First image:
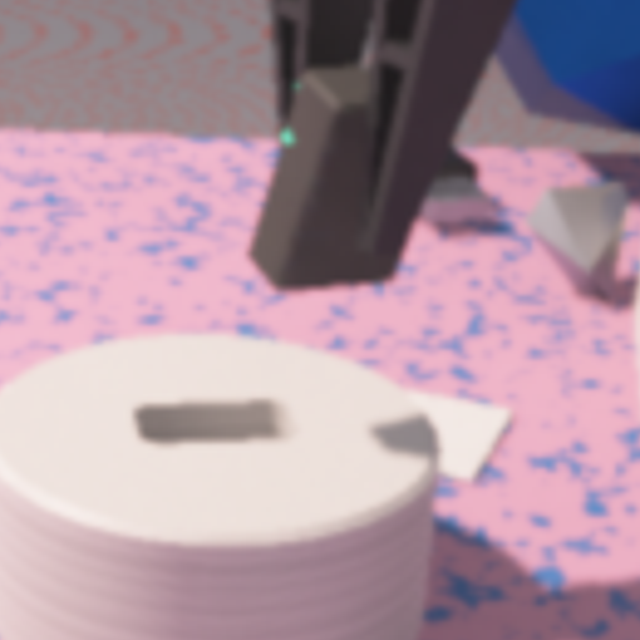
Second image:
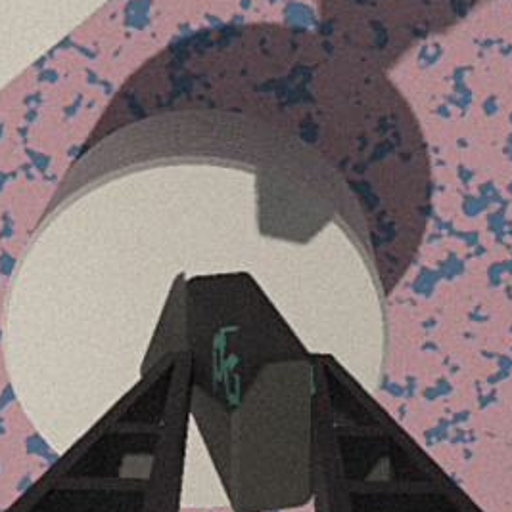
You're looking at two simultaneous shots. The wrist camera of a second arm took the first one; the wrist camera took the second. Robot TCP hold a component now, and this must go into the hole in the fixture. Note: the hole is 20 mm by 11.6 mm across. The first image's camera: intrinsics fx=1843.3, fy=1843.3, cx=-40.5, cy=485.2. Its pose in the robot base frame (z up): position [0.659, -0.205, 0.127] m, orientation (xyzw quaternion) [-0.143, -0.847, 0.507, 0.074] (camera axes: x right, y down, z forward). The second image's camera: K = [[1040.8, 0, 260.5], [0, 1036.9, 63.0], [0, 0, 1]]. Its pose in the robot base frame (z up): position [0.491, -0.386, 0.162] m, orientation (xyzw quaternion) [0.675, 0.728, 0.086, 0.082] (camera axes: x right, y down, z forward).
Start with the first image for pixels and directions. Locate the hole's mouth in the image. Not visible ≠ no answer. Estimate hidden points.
(214, 421)
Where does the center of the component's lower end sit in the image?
(319, 270)
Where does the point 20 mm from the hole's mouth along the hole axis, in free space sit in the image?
(222, 271)
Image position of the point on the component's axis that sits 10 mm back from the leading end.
(344, 199)
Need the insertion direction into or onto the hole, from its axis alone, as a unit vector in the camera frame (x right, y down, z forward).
[0.02, 0.88, 0.47]
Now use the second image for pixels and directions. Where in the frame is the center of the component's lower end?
(218, 337)
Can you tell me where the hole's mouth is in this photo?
(194, 336)
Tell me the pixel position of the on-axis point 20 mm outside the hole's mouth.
(184, 414)
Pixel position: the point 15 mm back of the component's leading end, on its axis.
(249, 391)
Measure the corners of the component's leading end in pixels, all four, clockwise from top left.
(188, 279), (247, 273), (247, 393), (189, 401)
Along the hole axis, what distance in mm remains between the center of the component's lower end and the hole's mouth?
20 mm
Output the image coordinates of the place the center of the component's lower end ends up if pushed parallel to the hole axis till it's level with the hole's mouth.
(224, 269)
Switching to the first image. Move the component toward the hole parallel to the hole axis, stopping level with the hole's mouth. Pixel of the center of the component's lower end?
(307, 419)
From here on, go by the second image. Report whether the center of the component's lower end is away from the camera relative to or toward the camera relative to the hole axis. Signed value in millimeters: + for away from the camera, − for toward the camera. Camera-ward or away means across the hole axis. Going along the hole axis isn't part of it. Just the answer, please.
-11
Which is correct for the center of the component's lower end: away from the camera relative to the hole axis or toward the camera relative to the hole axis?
toward
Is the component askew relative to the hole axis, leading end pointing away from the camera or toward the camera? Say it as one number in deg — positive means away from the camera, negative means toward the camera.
7
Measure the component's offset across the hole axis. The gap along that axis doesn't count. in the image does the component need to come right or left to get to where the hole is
left
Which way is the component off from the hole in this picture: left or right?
right
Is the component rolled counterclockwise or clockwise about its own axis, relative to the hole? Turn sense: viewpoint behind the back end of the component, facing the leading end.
counterclockwise
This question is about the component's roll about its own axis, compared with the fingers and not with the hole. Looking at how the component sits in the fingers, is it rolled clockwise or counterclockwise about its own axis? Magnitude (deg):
1 deg counterclockwise
